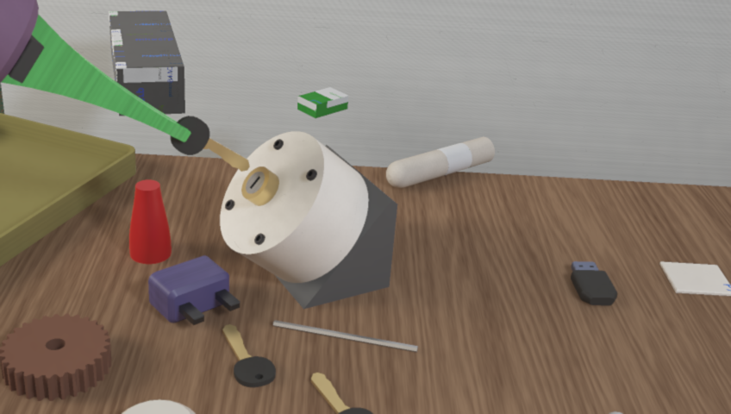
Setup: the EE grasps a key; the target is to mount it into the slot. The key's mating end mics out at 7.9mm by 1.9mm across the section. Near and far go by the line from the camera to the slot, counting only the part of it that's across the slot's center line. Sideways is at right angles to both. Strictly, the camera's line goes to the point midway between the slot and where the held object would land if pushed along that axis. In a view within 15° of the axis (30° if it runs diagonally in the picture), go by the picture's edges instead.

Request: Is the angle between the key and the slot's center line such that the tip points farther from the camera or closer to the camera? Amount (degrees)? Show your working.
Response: If it were straight, the key would be seen about 56° from end-on
It's seen about 59° from end-on
Its tail end leans 59 - 56 = 3° farther from the camera, so its tip points closer to the camera
=> Closer, 3 degrees
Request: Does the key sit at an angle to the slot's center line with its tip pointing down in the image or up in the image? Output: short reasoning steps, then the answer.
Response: Tip at (248, 168)
30 mm back along its center line: (205, 144)
If it were straight, that would be at (209, 140)
The difference has a component of 5.0 px down in the image
At about 1.88 px/mm, that's 5.0 / 1.88 = 2.7 mm
Its tail end leans asin(2.7 / 30) = 5° that way, so its tip points up in the image
=> Up
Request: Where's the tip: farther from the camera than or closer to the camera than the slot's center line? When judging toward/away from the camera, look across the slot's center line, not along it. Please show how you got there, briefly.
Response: Tip at (248, 168), slot at (255, 182)
Gap along the axis ≈ 4.6 mm
Pushed straight in, it lands at (253, 171)
Its miss has a component of 7.2 px farther from the camera
Scale that way ≈ 1.04 px/mm
Offset = 7.2 / 1.04 = 6.9 mm
=> Farther
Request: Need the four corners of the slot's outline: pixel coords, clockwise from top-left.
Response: (259, 175), (260, 177), (251, 189), (249, 187)
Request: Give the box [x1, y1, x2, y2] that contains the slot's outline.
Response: [249, 175, 260, 189]
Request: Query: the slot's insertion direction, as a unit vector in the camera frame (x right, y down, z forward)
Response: [0.60, 0.45, 0.66]
